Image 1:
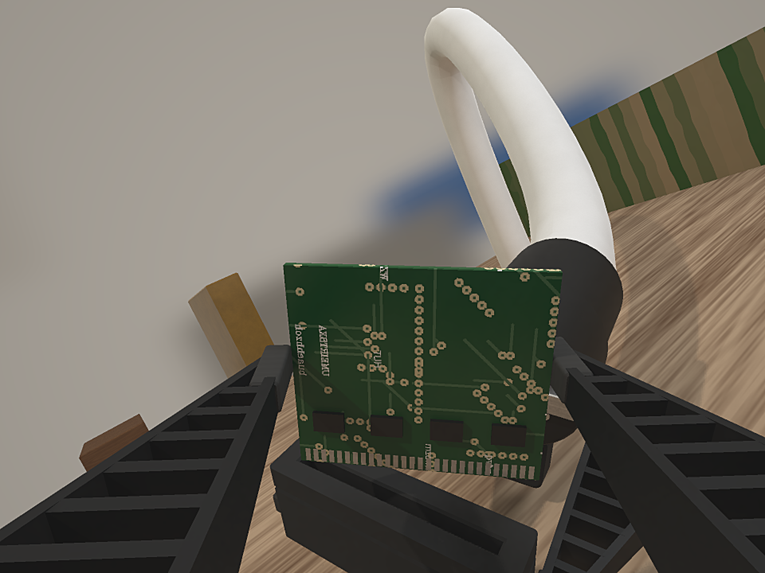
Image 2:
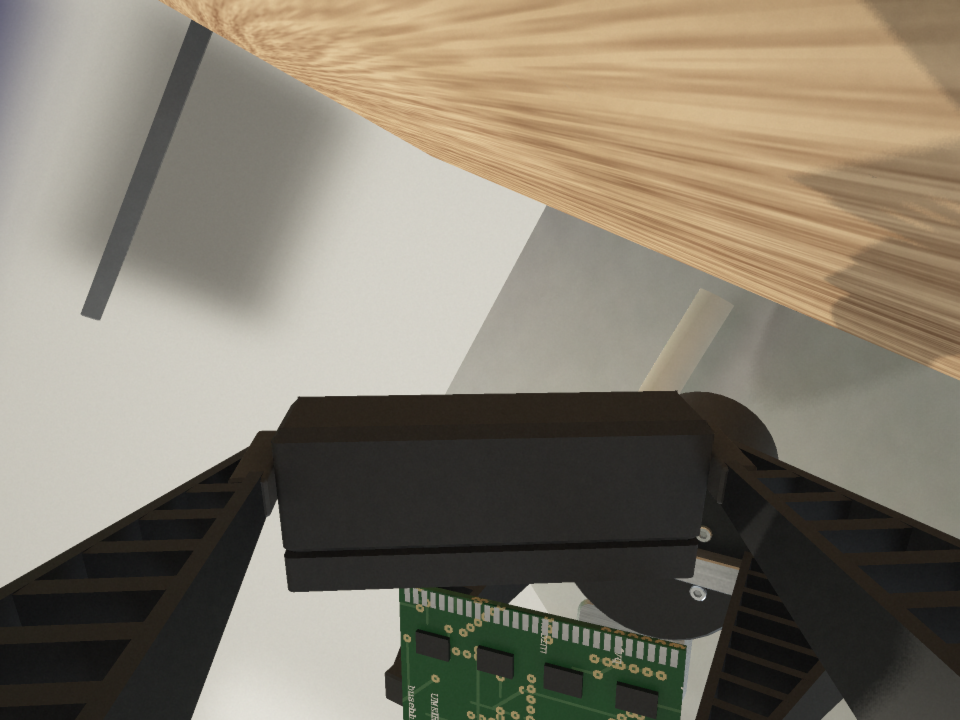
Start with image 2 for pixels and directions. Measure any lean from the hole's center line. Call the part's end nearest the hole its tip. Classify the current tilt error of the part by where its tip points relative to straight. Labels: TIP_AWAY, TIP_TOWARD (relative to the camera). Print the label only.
TIP_AWAY
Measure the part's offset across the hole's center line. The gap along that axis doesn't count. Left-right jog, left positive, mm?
8.0 mm
